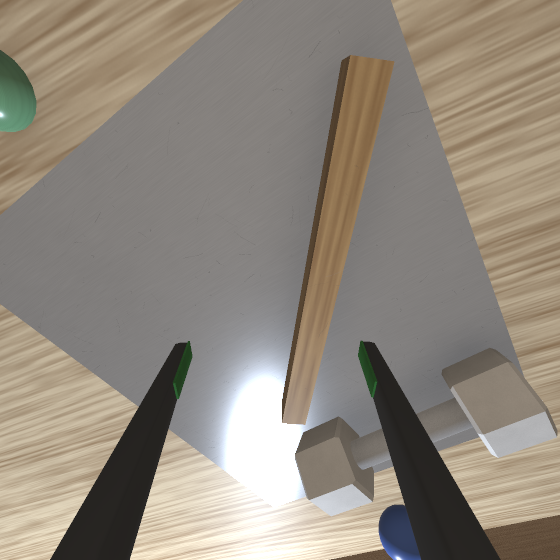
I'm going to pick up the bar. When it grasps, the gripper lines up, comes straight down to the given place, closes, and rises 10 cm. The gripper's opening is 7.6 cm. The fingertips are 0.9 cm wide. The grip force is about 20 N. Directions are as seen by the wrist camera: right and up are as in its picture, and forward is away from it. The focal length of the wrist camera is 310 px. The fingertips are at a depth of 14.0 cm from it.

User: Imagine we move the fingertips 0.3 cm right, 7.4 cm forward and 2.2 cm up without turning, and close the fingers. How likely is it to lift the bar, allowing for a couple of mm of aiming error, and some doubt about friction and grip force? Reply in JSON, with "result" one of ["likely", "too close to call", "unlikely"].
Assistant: {"result": "too close to call"}

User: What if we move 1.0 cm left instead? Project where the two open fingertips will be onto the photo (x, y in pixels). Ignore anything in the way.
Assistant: (168, 348) and (336, 347)

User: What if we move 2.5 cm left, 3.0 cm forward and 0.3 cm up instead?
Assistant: (162, 331) and (300, 331)
